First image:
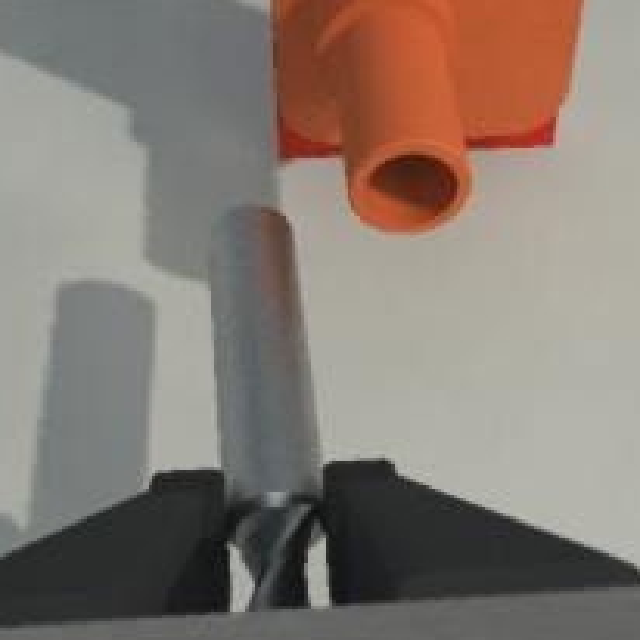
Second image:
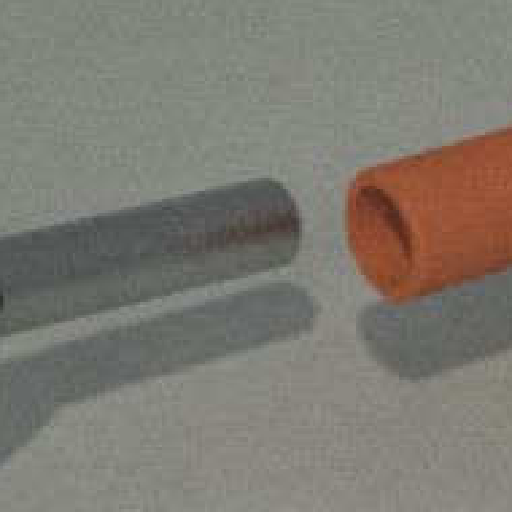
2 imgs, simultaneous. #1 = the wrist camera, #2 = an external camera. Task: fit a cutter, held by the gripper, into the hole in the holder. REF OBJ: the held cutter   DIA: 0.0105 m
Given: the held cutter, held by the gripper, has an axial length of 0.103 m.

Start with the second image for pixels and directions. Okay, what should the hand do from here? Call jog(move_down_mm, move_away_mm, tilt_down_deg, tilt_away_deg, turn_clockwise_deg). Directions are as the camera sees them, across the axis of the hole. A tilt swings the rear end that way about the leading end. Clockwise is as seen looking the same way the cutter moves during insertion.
jog(5.0, -19.4, 3, 3, 0)
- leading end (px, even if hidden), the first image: (250, 233)
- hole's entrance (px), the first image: (410, 190)
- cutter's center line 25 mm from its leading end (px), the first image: (263, 379)
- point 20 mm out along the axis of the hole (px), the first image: (431, 310)
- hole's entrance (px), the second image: (381, 236)
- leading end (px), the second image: (281, 219)
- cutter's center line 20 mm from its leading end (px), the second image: (131, 255)
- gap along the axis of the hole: 0 mm
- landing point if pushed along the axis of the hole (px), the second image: (285, 218)
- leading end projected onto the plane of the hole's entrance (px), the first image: (250, 231)

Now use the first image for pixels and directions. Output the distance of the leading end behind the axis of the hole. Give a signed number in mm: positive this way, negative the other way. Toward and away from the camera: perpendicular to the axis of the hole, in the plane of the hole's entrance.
4

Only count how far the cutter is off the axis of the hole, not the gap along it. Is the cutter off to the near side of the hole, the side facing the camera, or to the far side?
far
